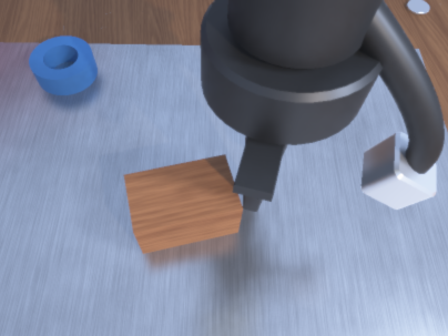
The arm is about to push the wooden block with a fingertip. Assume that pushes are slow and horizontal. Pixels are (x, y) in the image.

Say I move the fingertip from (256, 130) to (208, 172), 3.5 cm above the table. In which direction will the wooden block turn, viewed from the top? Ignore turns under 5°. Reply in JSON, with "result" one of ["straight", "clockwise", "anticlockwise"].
{"result": "straight"}
